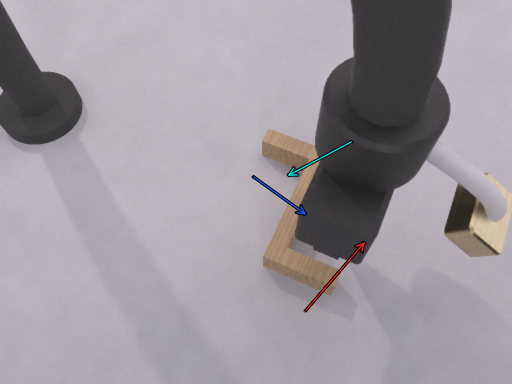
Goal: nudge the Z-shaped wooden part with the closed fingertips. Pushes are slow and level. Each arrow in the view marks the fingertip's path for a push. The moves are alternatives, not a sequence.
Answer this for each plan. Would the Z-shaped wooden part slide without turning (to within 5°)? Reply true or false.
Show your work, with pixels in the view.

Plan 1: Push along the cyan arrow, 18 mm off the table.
Center of mass: (297, 207)
Path: (351, 141) to (288, 175)
Looking along the push, its line passes 34 mm right of the center of mass.
Pushing on the right turns it counterclockwise.
Answer: false

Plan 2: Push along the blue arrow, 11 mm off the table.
Center of mass: (297, 207)
Path: (253, 176) to (304, 213)
The line of the push goes through the center of mass.
That leaves almost no lever to turn it.
Answer: true
